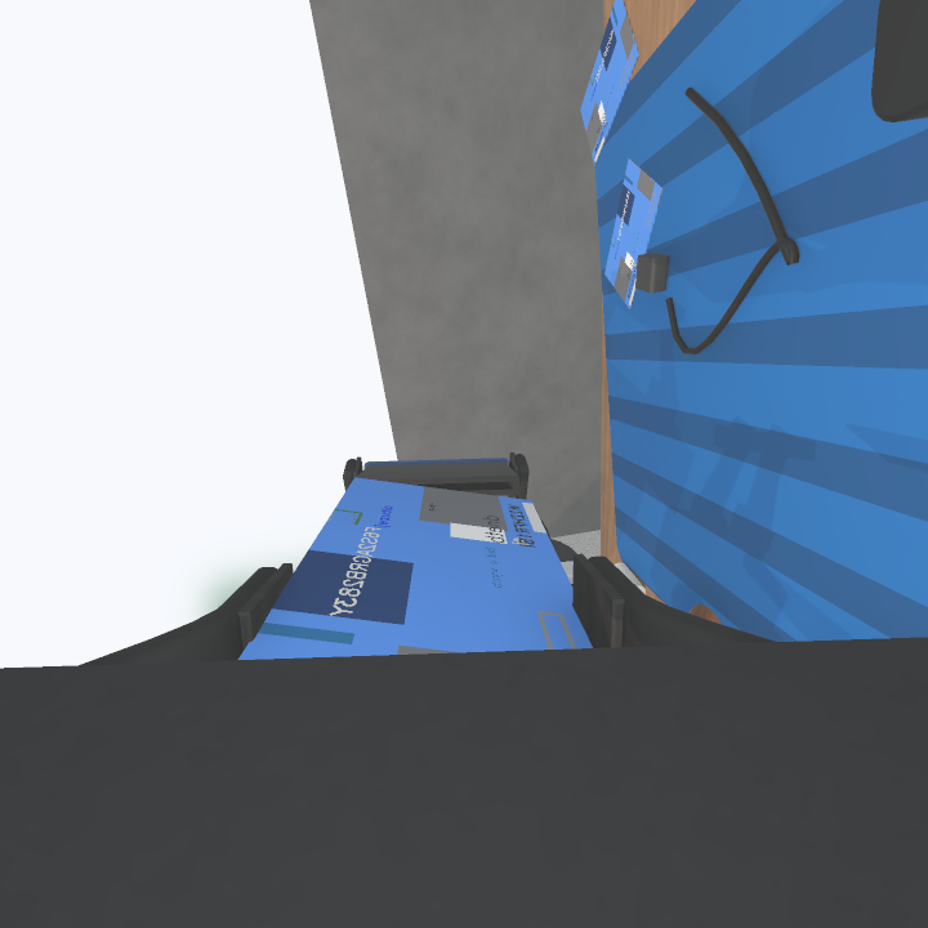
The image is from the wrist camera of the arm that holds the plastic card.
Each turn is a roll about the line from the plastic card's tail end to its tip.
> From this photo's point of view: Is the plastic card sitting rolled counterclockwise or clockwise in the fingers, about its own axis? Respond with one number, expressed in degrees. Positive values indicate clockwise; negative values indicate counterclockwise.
9

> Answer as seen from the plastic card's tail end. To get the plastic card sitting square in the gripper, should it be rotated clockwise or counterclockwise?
counterclockwise

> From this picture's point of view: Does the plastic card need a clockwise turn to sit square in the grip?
no
